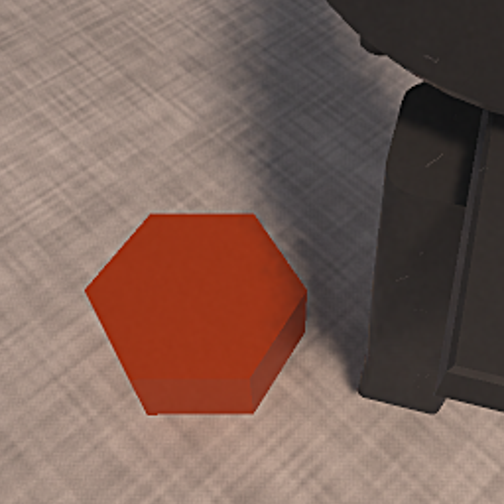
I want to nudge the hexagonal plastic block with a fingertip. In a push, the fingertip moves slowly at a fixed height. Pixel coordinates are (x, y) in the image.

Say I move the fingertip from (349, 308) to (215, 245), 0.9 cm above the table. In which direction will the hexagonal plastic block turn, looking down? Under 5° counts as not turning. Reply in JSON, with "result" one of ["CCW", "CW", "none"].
{"result": "CCW"}

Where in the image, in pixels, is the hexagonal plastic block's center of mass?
(201, 312)

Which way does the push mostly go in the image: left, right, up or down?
left
